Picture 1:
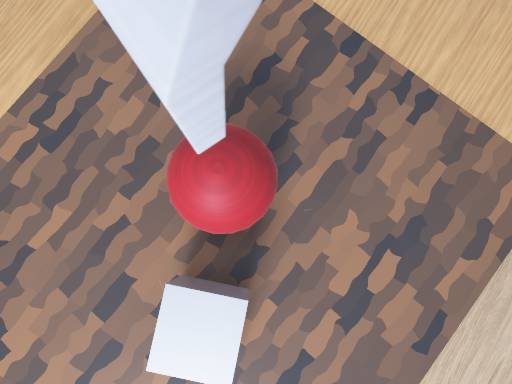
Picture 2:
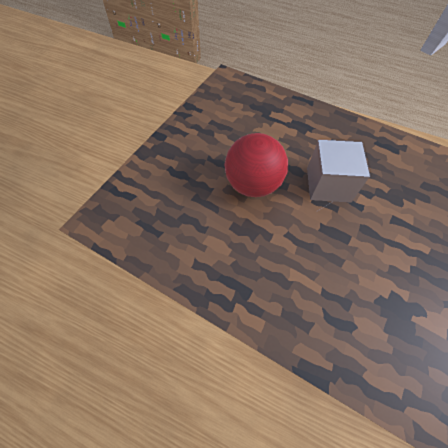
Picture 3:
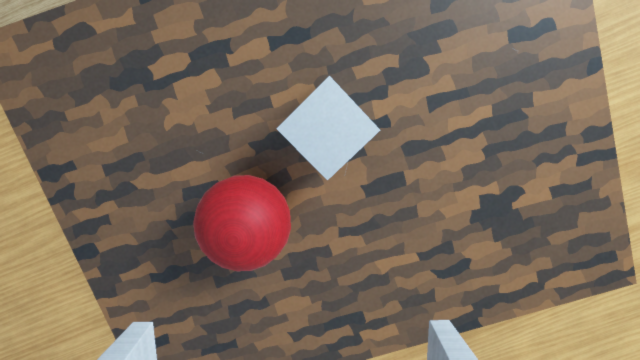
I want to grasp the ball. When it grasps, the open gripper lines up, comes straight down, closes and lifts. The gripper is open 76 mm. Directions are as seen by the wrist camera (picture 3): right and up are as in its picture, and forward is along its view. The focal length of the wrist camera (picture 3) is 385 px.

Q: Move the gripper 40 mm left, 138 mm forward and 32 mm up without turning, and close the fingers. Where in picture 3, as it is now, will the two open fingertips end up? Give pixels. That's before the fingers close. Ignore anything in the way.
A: [185, 202] and [304, 201]

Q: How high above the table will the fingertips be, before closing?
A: 37 mm

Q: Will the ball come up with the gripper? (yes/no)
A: yes

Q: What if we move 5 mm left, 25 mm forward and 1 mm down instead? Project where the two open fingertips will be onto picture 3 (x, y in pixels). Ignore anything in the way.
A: [171, 316] and [391, 315]

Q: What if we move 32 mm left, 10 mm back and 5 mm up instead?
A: [12, 345] and [313, 343]

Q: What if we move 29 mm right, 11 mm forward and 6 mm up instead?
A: [265, 309] and [511, 308]
